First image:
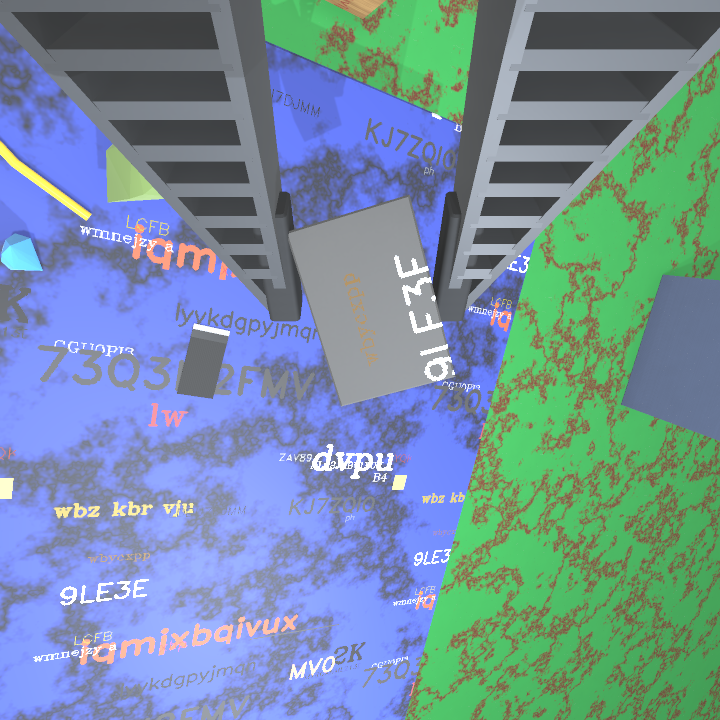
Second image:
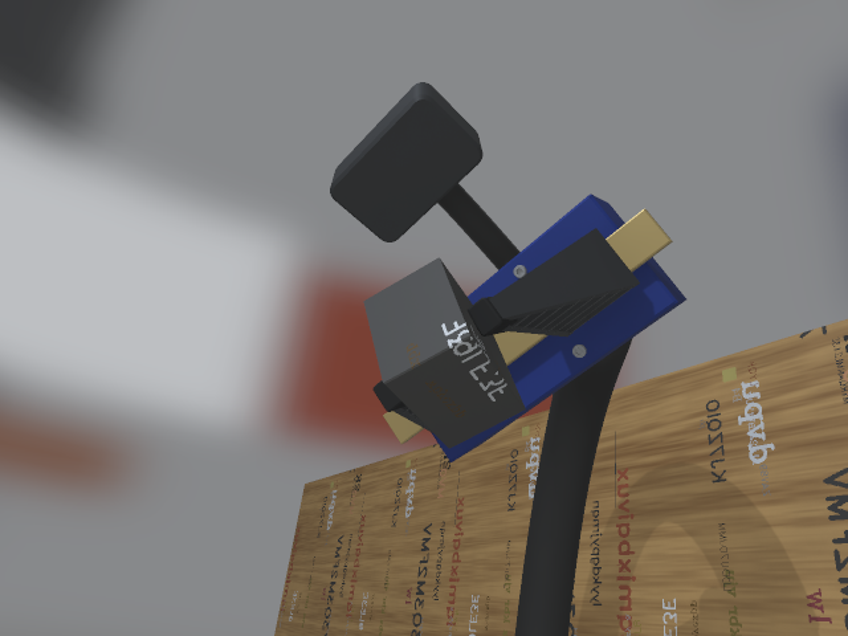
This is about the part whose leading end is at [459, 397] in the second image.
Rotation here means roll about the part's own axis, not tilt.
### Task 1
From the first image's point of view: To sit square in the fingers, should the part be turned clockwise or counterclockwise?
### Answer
Clockwise

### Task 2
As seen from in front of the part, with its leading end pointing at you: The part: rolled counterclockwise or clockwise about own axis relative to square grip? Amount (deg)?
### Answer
Clockwise, 16°

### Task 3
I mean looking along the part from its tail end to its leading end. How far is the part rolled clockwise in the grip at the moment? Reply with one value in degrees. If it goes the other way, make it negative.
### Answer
-16

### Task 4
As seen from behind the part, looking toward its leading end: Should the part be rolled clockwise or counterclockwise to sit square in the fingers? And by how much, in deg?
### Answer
Clockwise, 16°
